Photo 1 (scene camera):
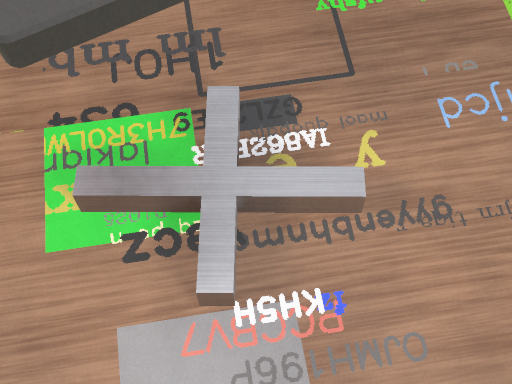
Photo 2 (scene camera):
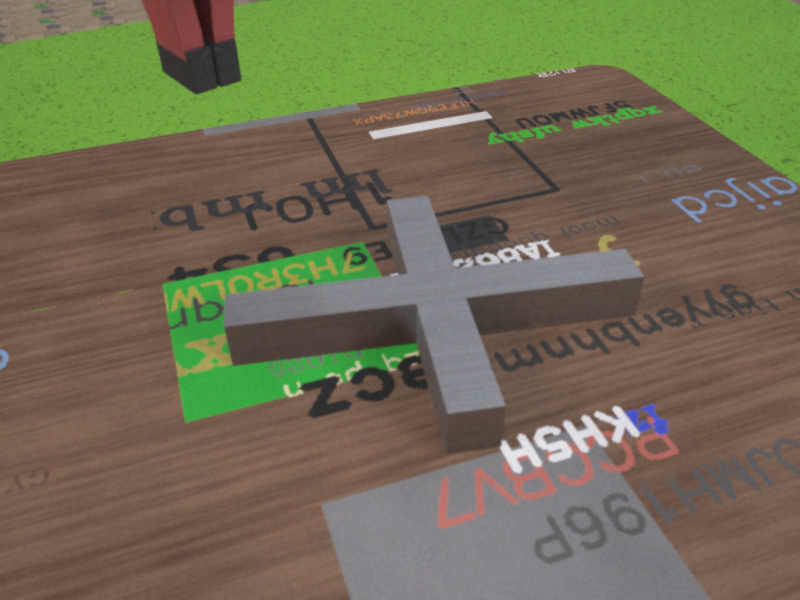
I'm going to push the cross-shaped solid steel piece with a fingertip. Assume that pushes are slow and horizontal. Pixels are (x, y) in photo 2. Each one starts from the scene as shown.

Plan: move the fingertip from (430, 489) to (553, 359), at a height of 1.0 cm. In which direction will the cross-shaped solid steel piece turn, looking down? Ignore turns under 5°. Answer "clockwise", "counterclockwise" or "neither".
counterclockwise

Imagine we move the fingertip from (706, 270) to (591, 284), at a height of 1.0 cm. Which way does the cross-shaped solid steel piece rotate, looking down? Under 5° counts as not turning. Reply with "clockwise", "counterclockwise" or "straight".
straight

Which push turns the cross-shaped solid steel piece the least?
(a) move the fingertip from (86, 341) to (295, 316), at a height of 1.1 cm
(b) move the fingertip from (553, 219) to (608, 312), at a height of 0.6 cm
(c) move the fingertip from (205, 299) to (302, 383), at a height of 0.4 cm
(a)

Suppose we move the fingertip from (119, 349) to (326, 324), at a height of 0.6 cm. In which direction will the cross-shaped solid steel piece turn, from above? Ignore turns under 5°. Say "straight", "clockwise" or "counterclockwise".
straight

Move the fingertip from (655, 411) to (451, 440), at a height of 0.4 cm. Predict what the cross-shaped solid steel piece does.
It slides, and turns clockwise by about 20° (seen from above).

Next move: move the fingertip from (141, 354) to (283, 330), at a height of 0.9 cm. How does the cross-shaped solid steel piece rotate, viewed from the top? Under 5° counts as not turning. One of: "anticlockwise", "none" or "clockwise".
none

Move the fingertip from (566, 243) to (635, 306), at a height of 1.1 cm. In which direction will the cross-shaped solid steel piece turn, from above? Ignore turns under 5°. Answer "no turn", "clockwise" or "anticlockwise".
clockwise

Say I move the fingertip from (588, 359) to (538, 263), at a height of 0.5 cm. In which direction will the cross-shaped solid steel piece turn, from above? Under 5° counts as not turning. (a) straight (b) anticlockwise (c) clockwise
b

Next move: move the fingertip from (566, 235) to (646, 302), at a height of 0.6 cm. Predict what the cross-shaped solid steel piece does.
It slides, and turns clockwise by about 20° (seen from above).

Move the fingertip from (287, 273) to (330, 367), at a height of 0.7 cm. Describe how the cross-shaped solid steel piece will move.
It slides, and turns counterclockwise by about 30° (seen from above).

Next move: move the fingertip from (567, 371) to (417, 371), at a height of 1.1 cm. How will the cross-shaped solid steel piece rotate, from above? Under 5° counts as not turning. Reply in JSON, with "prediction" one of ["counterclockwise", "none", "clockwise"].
{"prediction": "clockwise"}

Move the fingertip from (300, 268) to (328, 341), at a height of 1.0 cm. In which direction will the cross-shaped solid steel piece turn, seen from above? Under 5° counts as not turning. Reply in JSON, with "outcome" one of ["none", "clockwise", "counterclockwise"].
{"outcome": "counterclockwise"}

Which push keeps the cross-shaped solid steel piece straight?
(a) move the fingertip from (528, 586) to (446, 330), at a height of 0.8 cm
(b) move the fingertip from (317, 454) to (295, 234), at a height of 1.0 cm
(a)
